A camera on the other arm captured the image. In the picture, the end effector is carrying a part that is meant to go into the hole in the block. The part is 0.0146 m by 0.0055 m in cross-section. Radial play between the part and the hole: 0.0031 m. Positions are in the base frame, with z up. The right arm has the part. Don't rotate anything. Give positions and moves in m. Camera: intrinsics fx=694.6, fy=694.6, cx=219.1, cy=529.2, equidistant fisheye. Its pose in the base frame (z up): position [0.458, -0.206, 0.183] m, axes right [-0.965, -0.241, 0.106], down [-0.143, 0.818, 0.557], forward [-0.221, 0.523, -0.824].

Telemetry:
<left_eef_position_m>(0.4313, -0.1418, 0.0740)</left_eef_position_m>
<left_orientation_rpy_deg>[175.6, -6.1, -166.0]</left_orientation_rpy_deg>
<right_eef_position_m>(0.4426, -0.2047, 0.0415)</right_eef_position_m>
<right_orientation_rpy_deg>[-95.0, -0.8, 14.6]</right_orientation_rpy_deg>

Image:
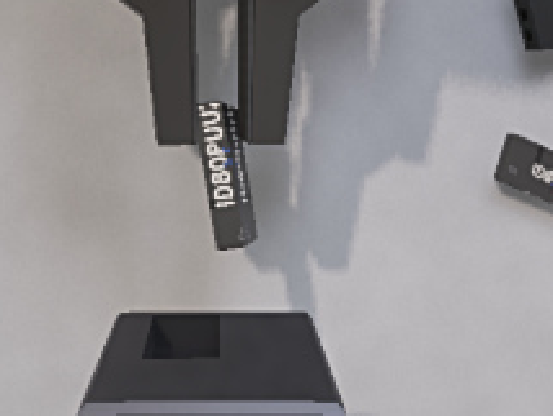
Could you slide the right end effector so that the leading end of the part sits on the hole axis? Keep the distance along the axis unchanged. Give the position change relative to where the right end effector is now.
(0.0121, 0.0041, 0.0294)
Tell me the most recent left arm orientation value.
[175.6, -6.1, -166.0]
